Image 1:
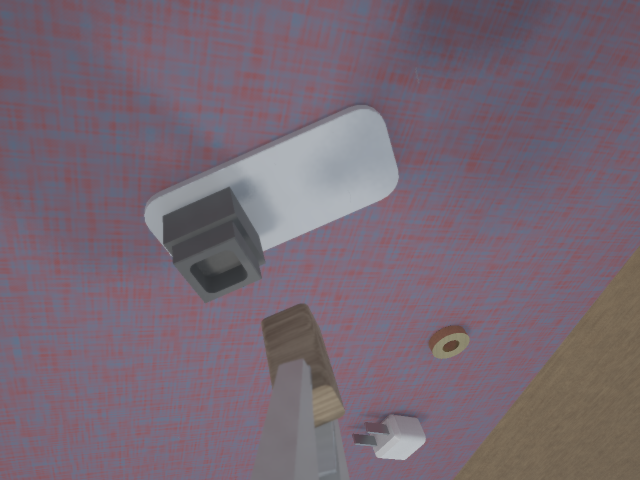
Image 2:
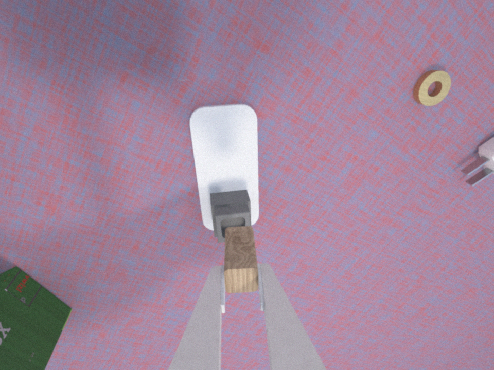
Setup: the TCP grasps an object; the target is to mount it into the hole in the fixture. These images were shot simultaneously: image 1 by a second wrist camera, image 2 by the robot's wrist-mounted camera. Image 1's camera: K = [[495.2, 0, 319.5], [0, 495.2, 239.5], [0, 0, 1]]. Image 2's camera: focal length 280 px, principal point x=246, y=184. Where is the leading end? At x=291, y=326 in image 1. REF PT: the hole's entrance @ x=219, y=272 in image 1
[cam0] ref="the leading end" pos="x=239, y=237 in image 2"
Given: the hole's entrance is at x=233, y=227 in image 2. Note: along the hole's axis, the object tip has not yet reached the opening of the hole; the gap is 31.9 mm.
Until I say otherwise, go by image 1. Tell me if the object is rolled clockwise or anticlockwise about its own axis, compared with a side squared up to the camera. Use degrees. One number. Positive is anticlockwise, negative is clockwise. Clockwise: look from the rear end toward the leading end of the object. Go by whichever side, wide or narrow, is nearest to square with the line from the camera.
12

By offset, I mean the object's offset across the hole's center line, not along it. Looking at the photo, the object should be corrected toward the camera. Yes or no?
No

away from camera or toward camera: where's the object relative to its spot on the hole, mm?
toward camera, 4.5 mm

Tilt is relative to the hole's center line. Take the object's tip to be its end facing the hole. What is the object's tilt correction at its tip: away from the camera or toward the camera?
The tip needs 6° toward the camera.

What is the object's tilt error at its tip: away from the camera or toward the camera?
The tip is off by 6° away from the camera.
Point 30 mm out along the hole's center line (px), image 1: x=229, y=345
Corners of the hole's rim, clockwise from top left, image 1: x=186, y=267, x=230, y=247, x=250, y=277, x=209, y=295
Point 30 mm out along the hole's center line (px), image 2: x=239, y=262
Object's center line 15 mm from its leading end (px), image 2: x=240, y=259
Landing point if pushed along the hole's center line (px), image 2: x=232, y=203
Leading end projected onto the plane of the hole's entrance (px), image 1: x=271, y=251

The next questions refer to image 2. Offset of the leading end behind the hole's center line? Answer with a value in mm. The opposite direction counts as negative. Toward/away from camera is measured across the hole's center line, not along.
-17.8
